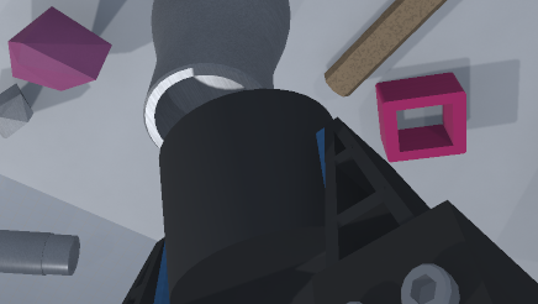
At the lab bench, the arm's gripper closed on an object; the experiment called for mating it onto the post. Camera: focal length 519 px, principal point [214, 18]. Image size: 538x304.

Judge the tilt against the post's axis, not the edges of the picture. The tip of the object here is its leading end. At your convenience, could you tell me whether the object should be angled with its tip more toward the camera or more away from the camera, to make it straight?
Away

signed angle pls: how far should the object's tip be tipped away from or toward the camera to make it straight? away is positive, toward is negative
+11°

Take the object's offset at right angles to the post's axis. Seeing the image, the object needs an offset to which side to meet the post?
The left

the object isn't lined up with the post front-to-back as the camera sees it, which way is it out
forward, toward the camera

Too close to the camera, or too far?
Too close.

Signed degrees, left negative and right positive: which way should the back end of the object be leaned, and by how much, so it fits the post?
-12°

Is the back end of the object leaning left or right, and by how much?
Right, 12°

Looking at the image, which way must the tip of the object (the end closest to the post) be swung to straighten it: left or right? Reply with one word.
right
